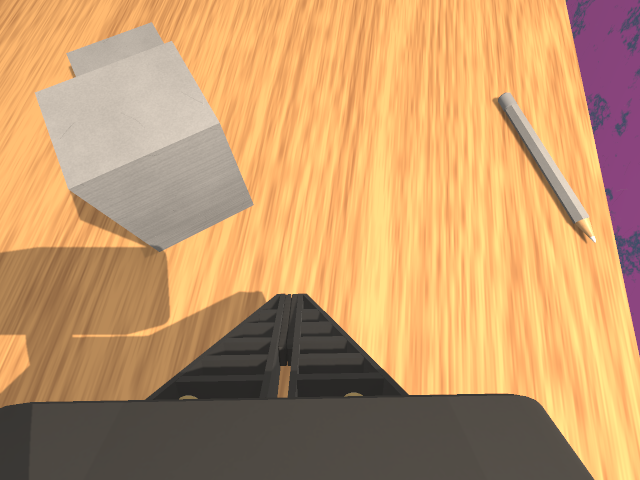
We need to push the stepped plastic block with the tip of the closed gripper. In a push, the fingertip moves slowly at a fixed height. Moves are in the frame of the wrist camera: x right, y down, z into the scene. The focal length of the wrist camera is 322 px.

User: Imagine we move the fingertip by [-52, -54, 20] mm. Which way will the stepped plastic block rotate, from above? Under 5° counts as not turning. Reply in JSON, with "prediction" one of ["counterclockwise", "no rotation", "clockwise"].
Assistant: {"prediction": "no rotation"}

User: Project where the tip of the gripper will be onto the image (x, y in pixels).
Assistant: [180, 172]
